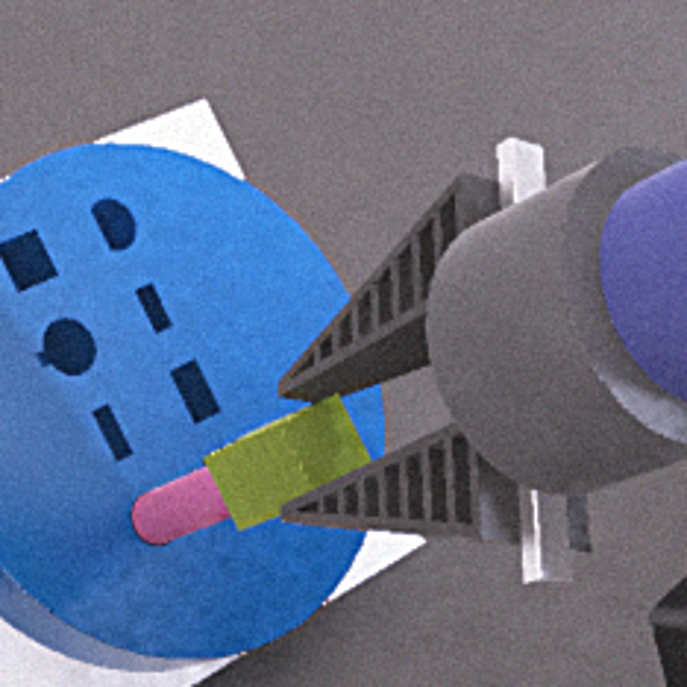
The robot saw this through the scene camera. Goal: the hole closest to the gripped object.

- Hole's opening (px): [155, 519]
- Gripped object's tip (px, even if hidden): [154, 518]
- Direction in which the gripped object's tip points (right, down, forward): [-0.55, 0.27, 0.79]
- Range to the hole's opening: 64.4 cm
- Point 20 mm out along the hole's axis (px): [188, 505]
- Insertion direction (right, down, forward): [-0.55, 0.27, 0.79]
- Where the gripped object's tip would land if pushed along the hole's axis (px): [152, 519]
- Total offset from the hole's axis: 1.1 mm
